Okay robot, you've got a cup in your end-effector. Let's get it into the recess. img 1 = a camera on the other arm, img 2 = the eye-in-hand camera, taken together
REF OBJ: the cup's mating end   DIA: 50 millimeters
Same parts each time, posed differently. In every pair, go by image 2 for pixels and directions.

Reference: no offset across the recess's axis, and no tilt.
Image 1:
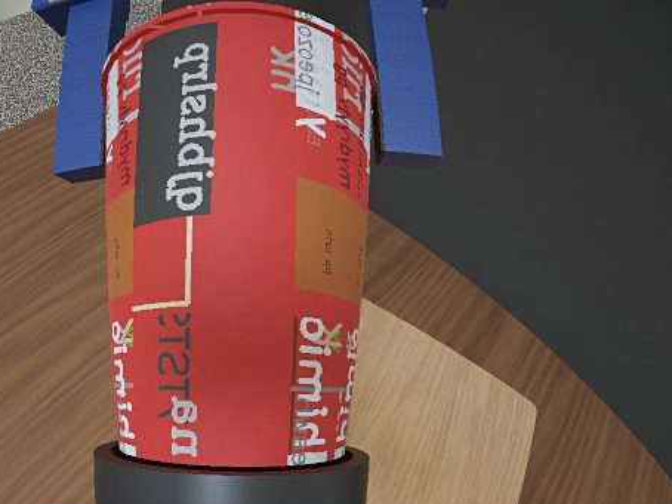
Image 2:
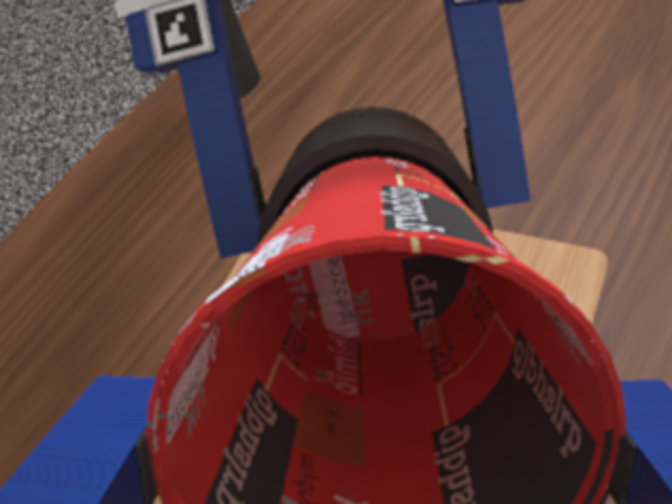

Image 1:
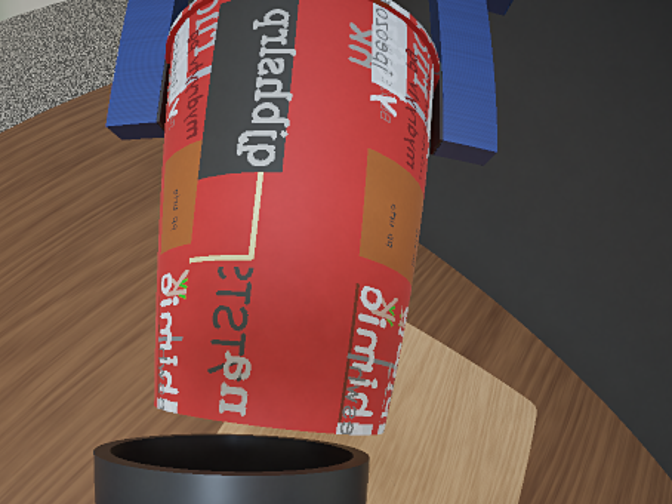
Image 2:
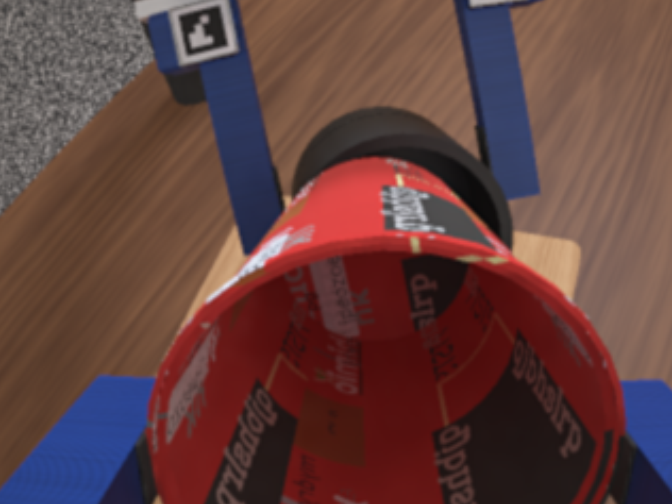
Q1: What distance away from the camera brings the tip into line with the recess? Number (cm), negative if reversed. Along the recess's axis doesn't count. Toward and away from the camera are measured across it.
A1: 0.37

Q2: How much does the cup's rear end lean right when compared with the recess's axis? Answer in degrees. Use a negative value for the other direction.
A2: -4.6

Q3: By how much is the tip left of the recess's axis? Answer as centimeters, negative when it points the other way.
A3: 0.74
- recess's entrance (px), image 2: (403, 246)

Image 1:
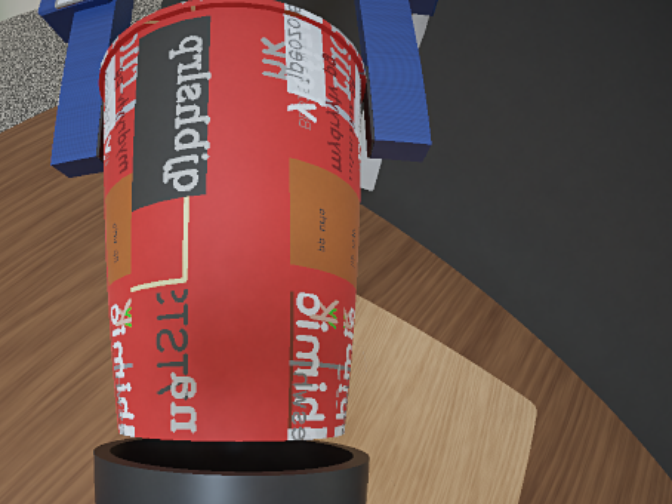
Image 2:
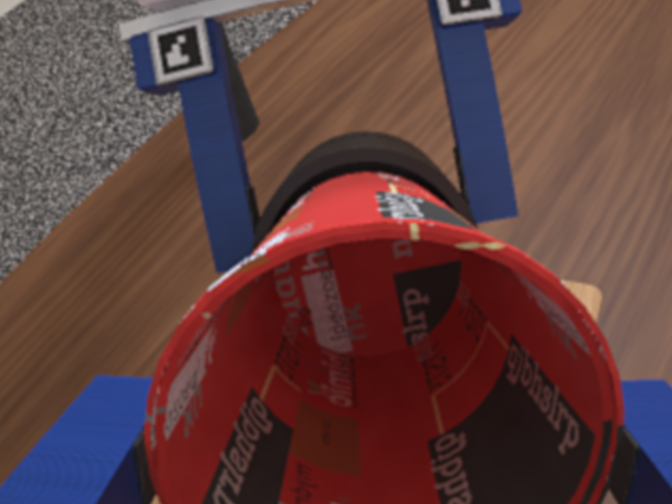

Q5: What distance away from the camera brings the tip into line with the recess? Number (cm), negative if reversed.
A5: -0.01

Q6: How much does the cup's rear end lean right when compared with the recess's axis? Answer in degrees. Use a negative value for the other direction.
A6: 1.2

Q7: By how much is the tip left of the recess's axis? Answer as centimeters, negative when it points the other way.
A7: -0.02
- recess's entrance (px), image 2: (367, 264)

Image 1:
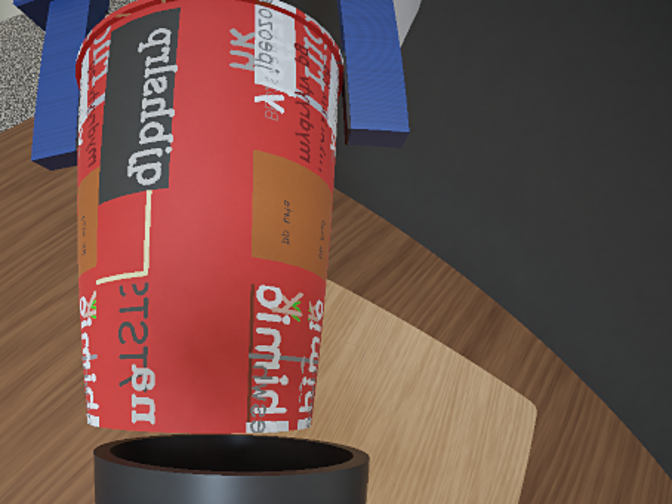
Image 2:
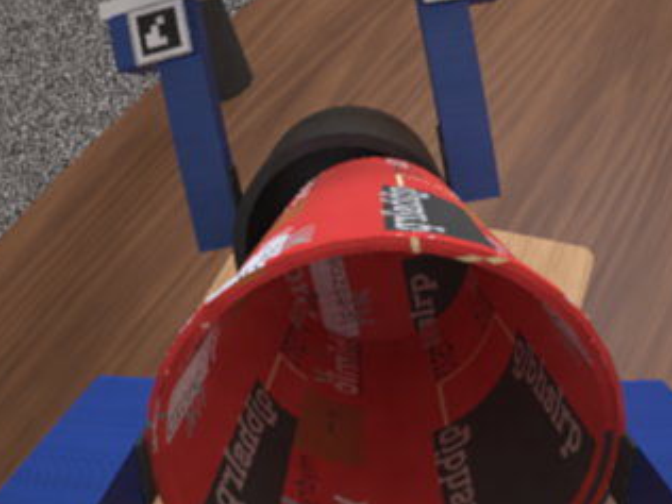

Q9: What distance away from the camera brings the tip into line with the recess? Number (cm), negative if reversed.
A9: 0.03

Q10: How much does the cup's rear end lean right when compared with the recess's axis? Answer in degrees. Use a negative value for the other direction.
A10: 0.0

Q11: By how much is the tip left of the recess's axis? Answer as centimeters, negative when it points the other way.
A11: -0.75
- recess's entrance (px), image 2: (347, 247)

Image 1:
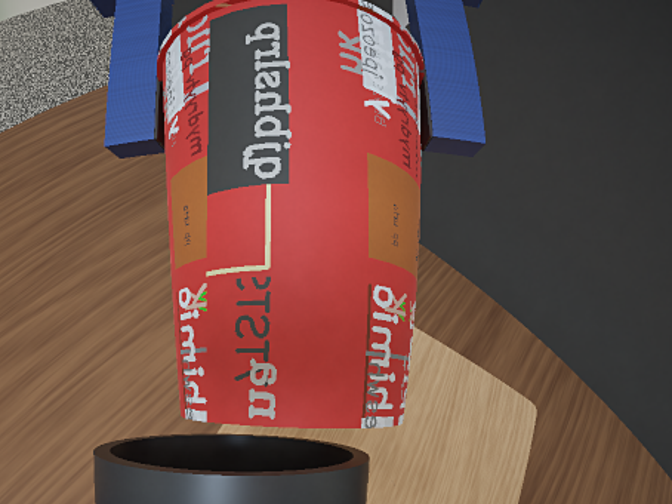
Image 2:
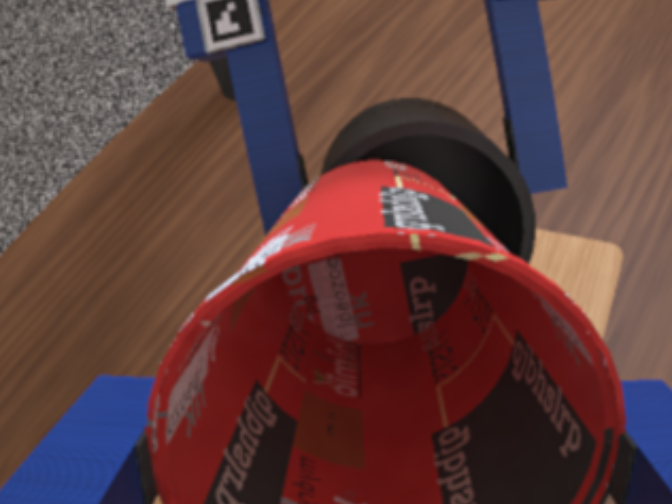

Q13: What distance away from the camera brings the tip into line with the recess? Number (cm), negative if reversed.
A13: -0.10

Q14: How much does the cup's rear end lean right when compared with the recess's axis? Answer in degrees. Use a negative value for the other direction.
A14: 0.2

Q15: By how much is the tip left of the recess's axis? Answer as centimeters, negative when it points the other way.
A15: 1.34
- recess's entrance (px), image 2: (423, 236)

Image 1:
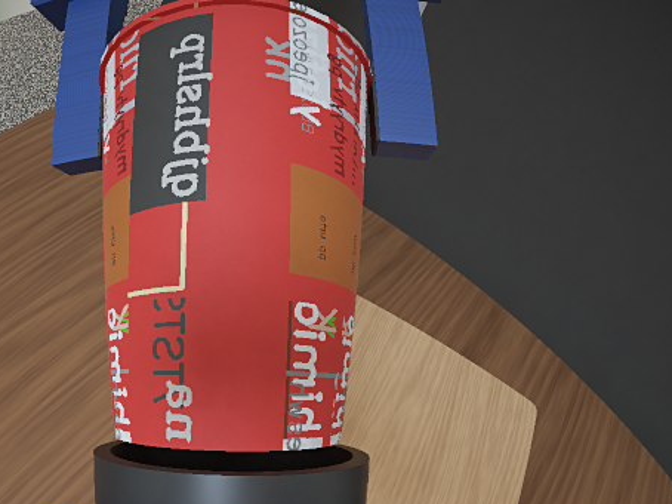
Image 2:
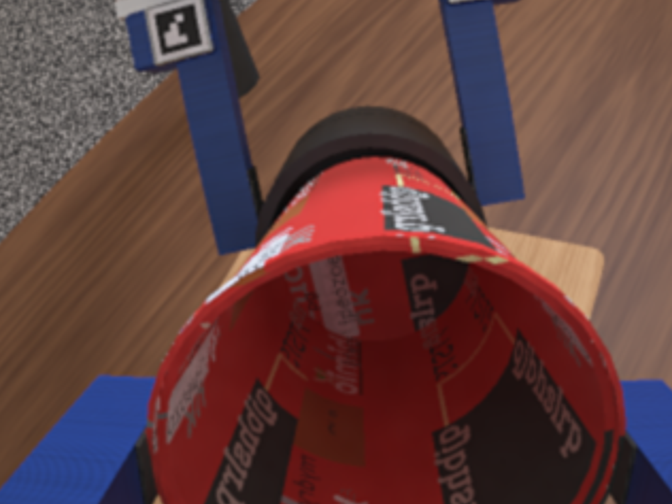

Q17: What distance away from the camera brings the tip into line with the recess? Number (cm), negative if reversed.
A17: 0.00

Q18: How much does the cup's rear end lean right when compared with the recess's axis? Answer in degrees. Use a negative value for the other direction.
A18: 0.0

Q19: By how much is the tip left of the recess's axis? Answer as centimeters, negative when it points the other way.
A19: -0.10
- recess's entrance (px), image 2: (371, 250)
